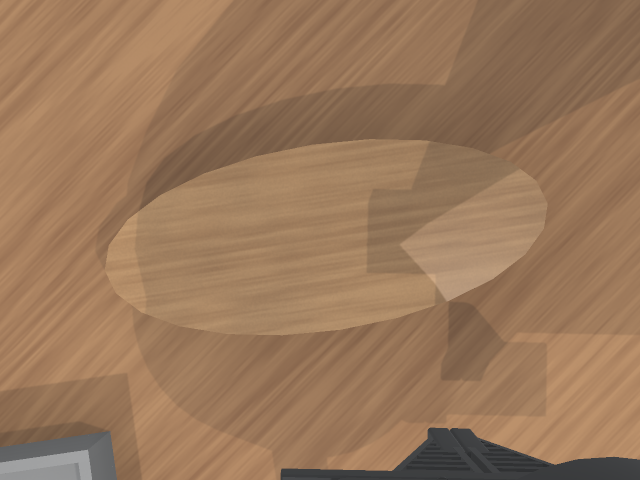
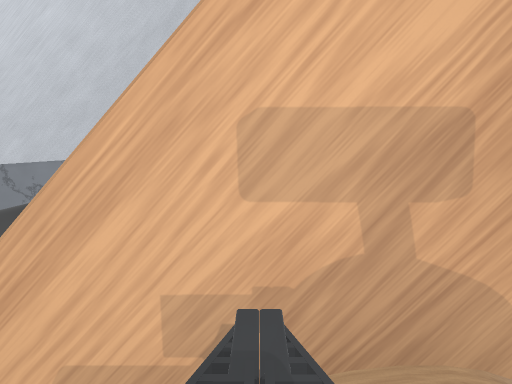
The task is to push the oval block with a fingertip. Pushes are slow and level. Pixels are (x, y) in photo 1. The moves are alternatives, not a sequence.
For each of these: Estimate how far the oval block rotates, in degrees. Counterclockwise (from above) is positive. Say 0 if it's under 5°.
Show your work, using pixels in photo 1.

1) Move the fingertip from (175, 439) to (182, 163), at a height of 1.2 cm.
Center of mass: (326, 237)
Looking along the push, its line passes 5.5 cm left of the center of mass.
Pushing on the left turns it clockwise.
Answer: -38

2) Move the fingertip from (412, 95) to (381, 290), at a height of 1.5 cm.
Center of mass: (326, 237)
Looking along the push, its line passes 2.3 cm left of the center of mass.
Pushing on the left turns it clockwise.
Answer: -28

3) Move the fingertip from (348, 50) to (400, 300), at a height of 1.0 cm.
Center of mass: (326, 237)
Looking along the push, its line passes 2.3 cm left of the center of mass.
Pushing on the left turns it clockwise.
Answer: -40

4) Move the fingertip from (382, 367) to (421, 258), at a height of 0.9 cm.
Center of mass: (326, 237)
Looking along the push, its line passes 3.7 cm right of the center of mass.
Pushing on the right turns it counterclockwise.
Answer: 19

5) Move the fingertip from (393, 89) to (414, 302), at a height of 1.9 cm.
Center of mass: (326, 237)
Looking along the push, its line passes 3.0 cm left of the center of mass.
Pushing on the left turns it clockwise.
Answer: -39

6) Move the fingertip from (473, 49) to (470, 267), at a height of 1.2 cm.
Center of mass: (326, 237)
Looking along the push, its line passes 5.4 cm left of the center of mass.
Pushing on the left turns it clockwise.
Answer: -28
